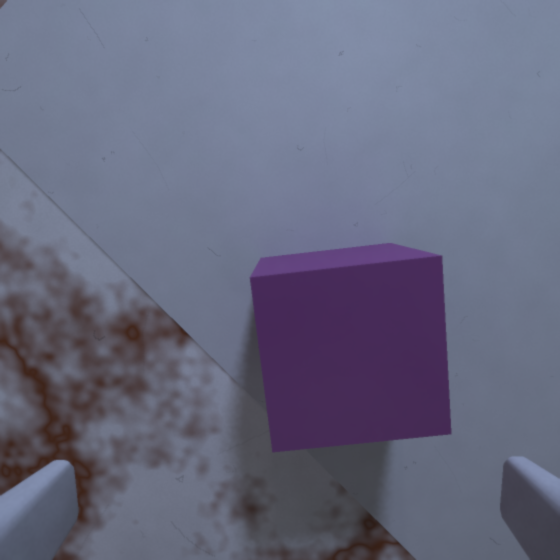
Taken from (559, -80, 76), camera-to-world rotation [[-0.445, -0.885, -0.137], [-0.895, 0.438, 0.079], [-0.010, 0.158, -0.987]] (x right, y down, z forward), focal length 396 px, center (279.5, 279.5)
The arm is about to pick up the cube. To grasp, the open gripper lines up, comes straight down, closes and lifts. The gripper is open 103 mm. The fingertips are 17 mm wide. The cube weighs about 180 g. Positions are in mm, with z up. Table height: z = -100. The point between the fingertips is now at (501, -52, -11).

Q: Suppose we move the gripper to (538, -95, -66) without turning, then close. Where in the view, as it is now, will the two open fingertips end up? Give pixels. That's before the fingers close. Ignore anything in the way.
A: (205, 254) and (491, 250)

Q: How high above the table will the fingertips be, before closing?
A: 34 mm

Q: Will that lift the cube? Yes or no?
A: Yes
